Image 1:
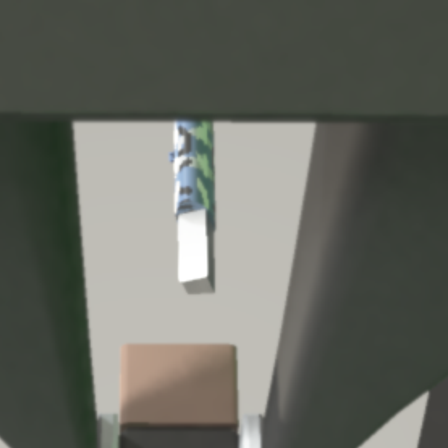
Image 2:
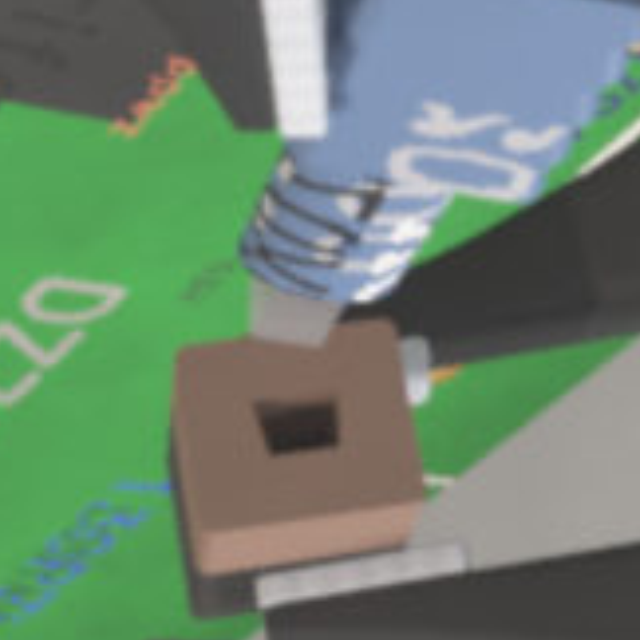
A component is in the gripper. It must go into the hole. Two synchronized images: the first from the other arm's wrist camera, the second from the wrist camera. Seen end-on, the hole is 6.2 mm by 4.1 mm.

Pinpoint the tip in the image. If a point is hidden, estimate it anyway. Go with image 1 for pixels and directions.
[197, 286]

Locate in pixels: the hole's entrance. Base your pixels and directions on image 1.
[177, 376]

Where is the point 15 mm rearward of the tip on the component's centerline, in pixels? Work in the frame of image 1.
[195, 179]

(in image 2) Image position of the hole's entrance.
[299, 423]

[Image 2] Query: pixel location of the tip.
[287, 317]

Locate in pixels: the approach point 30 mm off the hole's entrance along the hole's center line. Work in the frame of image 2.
[336, 254]

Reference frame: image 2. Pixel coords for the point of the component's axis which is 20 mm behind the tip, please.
[358, 189]

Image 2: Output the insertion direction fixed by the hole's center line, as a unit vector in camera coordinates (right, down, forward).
[-0.11, 0.40, 0.91]

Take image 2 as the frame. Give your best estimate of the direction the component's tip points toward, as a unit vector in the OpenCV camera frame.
[-0.25, 0.41, 0.88]

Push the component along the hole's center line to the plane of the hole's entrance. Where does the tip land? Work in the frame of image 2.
[274, 389]

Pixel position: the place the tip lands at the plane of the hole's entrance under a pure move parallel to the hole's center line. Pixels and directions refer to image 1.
[198, 381]

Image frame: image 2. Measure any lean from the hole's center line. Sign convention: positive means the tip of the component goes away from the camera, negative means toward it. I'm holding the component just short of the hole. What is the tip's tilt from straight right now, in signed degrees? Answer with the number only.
-2

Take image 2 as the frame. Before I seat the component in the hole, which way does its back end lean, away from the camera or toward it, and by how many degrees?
Away from the camera, by 2 degrees.

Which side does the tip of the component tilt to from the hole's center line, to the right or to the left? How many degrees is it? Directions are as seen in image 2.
8 degrees left

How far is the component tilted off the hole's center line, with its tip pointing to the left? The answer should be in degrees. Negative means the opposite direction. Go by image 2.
8

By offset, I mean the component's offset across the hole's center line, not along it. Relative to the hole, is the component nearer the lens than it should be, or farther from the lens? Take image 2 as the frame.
Farther

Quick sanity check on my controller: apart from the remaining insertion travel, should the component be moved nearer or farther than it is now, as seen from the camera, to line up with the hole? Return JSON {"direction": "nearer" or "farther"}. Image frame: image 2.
{"direction": "nearer"}

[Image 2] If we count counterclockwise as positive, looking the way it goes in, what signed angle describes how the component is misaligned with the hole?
-15°

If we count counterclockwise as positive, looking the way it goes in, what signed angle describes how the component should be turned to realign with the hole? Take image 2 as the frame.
15°

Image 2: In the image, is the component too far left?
Yes

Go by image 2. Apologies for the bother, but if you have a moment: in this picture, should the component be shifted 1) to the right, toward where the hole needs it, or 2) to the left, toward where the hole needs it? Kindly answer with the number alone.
1
